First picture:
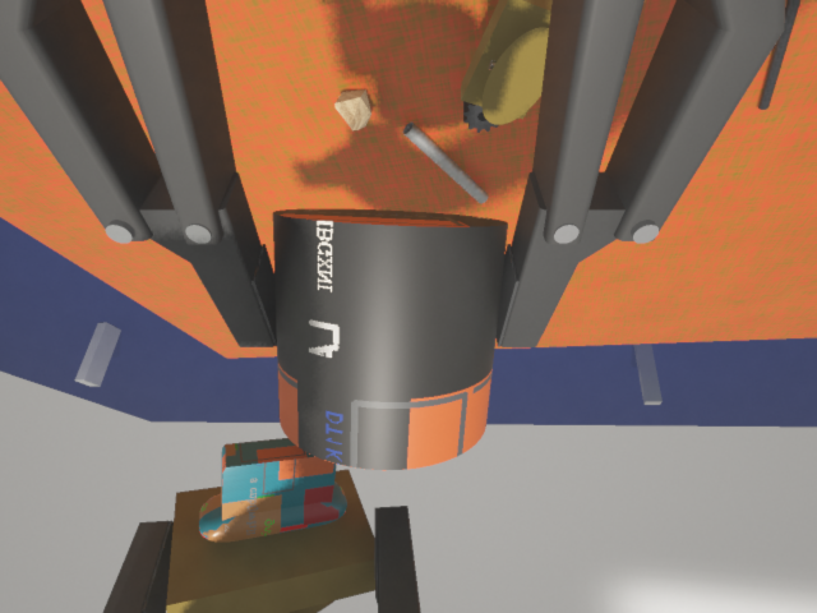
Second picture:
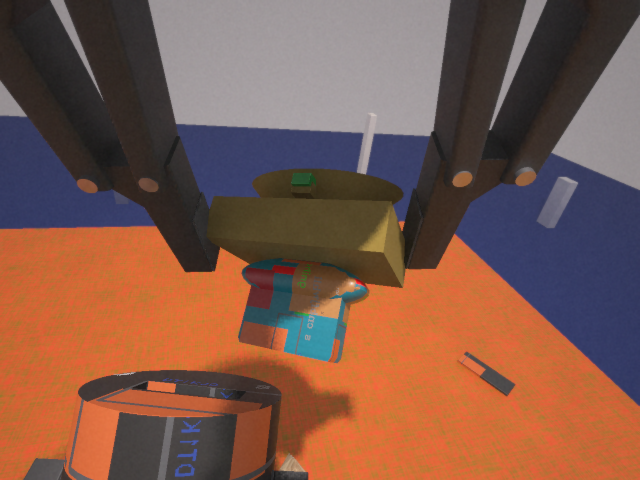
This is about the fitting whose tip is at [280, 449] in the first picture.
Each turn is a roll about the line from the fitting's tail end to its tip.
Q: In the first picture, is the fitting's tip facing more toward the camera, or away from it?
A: Toward
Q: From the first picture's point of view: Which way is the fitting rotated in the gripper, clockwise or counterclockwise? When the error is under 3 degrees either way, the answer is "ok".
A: Counterclockwise
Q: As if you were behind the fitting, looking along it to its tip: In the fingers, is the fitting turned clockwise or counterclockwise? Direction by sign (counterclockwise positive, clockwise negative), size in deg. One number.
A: -20
